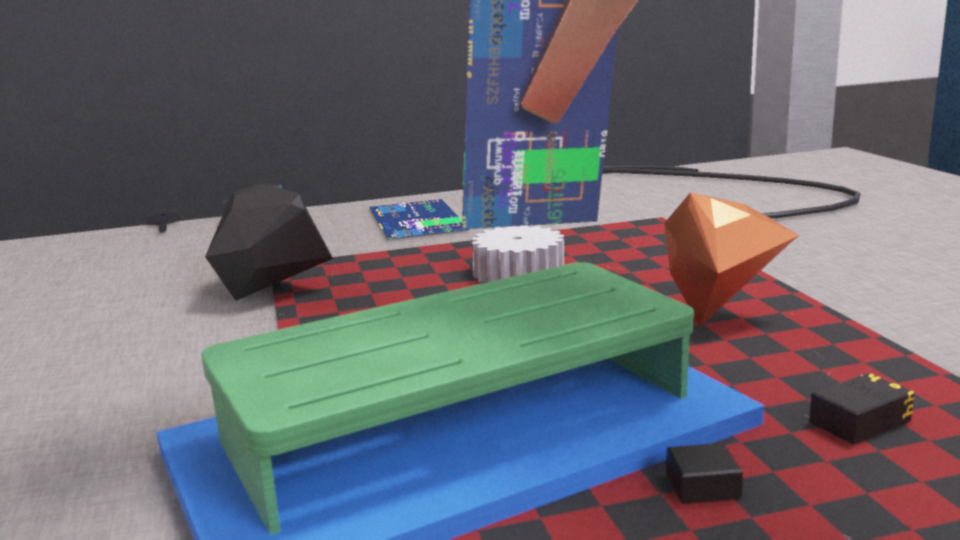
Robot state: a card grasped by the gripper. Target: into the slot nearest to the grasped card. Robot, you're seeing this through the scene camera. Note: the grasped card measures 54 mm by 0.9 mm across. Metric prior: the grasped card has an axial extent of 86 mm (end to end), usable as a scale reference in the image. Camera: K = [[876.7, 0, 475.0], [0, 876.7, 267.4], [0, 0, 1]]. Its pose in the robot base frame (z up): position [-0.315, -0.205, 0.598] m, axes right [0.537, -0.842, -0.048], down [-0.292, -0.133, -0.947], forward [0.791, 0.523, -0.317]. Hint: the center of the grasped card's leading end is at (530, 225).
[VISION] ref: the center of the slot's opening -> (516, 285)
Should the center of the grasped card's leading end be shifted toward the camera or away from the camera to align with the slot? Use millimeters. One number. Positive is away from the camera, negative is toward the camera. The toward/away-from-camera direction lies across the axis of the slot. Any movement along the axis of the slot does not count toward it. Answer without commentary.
-4.3
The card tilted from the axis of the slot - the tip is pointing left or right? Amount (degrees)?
left, 5 degrees
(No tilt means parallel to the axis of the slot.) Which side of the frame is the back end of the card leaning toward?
Right
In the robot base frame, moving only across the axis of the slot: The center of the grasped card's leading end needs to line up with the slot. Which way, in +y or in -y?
+y
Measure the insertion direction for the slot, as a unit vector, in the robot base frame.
[0.00, 0.00, -1.00]
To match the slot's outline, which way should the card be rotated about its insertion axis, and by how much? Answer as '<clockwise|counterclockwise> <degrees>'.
counterclockwise 15
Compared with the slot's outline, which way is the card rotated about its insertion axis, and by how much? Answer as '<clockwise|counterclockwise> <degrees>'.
clockwise 15
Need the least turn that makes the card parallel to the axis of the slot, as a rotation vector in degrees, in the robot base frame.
[-8, 3, 0]
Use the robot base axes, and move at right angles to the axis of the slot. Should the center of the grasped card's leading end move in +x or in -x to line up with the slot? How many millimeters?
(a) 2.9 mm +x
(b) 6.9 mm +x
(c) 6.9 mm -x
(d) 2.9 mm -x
c
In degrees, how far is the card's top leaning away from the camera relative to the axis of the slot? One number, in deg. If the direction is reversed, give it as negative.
-6
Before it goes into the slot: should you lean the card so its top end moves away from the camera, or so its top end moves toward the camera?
away
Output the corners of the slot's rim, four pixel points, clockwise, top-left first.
(450, 299), (573, 271), (577, 272), (453, 301)
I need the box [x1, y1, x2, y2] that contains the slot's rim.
[450, 271, 577, 301]
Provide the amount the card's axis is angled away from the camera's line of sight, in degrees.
68 degrees
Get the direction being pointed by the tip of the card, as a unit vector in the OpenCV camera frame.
[-0.04, 0.91, 0.42]
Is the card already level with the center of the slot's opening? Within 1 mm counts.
no
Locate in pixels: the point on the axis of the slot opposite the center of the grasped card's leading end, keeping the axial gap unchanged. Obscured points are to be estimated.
(514, 229)
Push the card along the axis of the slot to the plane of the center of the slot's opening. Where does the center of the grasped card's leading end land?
(532, 281)
